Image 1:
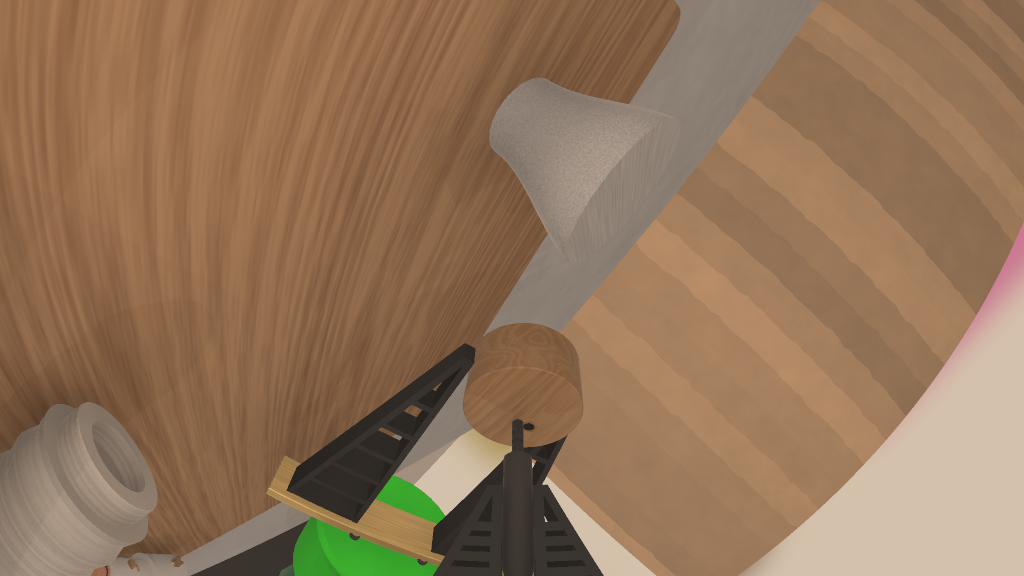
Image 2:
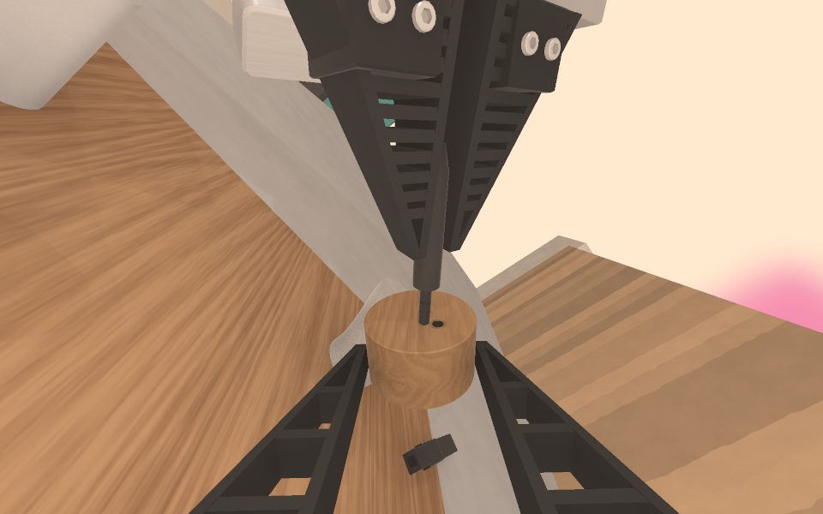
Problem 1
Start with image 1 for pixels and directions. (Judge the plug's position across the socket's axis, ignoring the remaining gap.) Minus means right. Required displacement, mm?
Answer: -3.6 mm
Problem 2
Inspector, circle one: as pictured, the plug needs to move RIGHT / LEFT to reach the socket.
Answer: Right
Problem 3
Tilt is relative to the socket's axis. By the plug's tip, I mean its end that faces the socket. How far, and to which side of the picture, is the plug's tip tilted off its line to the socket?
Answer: 3° to the left
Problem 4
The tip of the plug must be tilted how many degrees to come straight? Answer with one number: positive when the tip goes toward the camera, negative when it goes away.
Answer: -3°
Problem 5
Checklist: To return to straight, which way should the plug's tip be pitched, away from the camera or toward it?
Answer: The tip should be pitched 3° away from the camera.
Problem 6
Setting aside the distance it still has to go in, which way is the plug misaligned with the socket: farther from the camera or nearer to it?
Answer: Nearer
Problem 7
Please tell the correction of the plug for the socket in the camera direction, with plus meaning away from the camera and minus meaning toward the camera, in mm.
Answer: +2.7 mm
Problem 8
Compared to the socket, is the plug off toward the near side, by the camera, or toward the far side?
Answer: Toward the near side, 2.7 mm.
